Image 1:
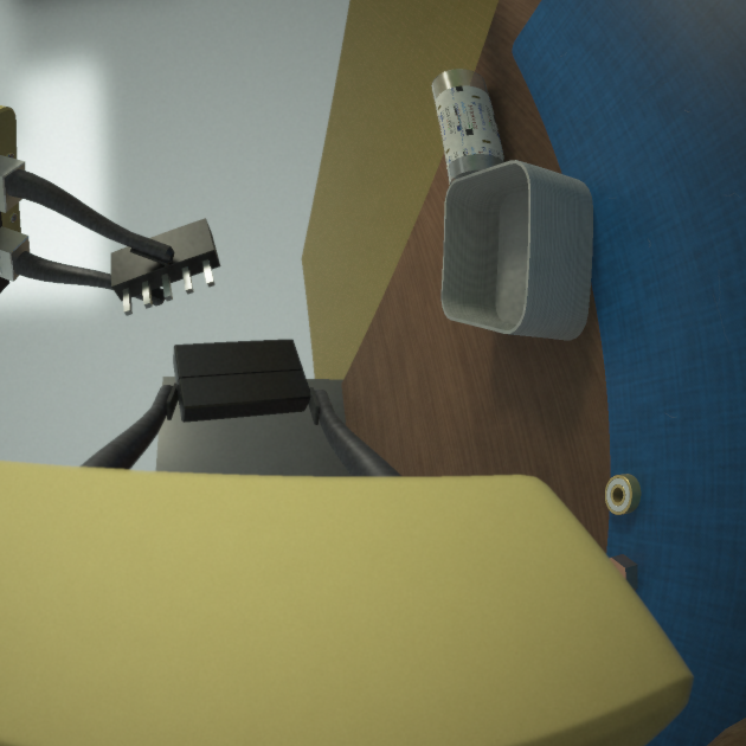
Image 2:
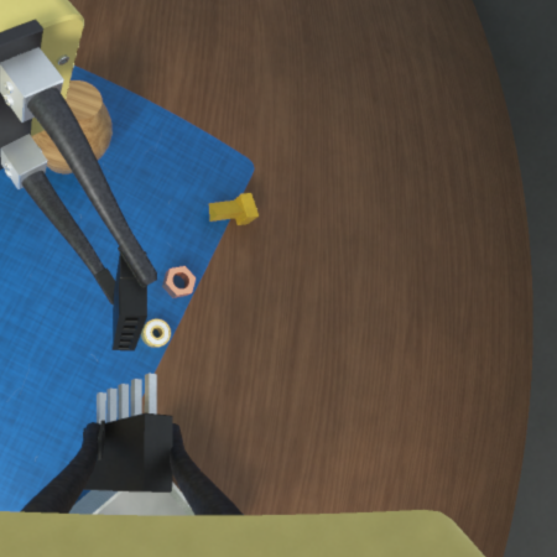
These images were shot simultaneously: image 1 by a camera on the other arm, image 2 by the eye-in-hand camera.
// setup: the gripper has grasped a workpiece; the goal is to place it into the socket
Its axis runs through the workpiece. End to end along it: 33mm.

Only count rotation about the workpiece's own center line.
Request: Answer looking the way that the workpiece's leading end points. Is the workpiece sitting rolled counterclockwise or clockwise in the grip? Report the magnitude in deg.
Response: Clockwise, 29 deg
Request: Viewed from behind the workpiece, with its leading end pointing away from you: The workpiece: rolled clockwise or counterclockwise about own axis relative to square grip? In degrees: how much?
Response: Clockwise, 29 deg
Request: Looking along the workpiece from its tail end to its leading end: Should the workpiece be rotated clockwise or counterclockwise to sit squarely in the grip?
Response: Counterclockwise
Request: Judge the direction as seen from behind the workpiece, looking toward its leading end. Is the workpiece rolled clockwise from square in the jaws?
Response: Yes
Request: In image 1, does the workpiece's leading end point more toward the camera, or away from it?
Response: Toward
